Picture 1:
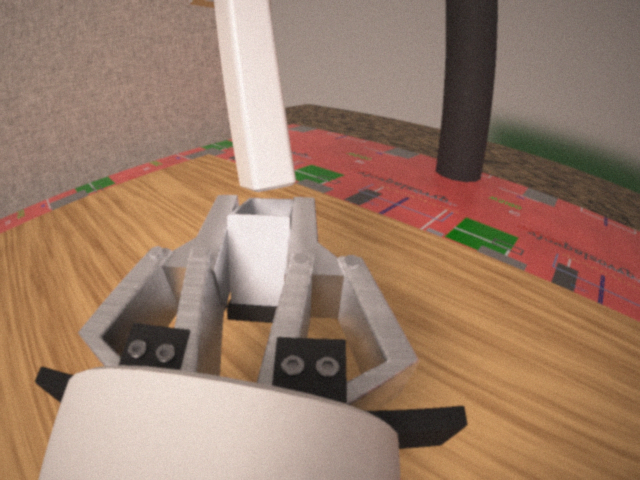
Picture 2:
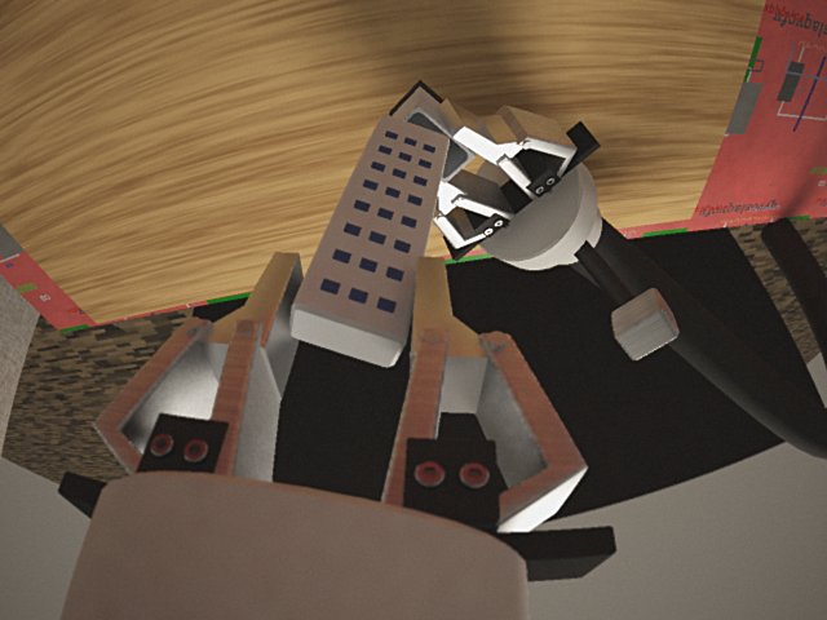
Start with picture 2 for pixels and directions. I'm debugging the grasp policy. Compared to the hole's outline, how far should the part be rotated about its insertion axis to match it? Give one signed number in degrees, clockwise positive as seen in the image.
23°

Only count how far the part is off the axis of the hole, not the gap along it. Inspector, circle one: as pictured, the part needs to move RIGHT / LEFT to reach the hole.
Right

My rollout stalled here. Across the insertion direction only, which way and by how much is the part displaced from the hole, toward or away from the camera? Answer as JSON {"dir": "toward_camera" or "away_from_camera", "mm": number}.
{"dir": "toward_camera", "mm": 5.4}

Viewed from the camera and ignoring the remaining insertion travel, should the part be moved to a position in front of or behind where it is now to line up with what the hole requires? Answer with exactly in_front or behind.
behind

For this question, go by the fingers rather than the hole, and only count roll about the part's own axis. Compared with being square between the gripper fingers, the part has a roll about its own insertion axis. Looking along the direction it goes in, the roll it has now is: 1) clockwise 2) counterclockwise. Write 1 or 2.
1

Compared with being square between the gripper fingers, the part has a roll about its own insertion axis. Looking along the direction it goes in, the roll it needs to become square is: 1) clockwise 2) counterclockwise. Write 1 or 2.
2

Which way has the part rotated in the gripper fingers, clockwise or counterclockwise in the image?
Clockwise

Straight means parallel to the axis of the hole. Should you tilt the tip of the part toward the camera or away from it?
away

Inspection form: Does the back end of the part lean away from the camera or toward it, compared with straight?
The back end leans 8° away from the camera.

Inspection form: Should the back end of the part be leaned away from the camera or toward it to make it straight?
The back end should be leaned 8° toward the camera.

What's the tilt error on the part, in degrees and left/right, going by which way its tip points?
6° right

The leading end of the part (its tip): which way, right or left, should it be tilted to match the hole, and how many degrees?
Left, 6°

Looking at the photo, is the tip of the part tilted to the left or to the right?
To the right.
